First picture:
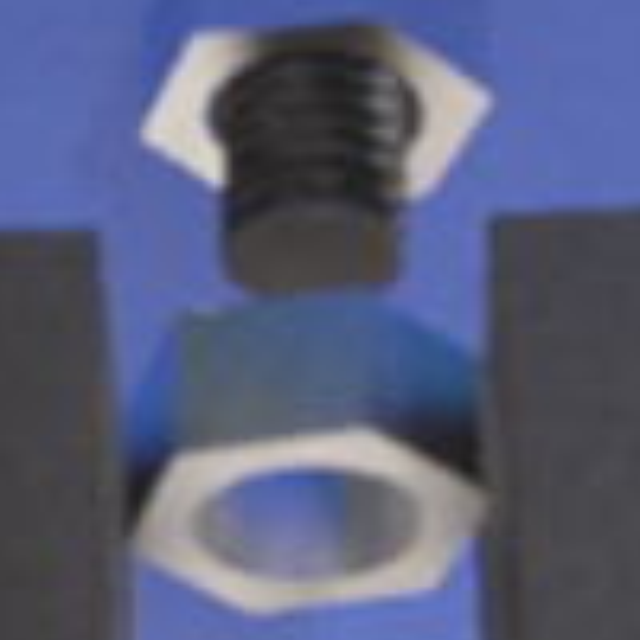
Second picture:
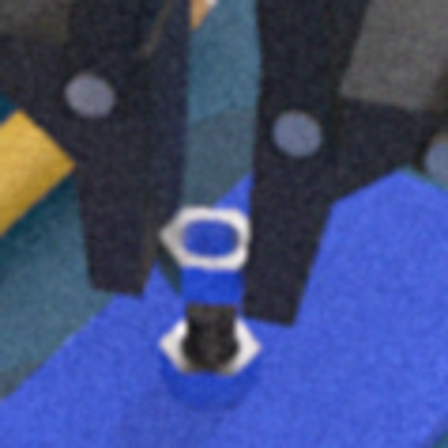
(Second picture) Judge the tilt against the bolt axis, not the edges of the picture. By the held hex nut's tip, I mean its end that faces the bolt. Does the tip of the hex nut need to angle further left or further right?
Further right
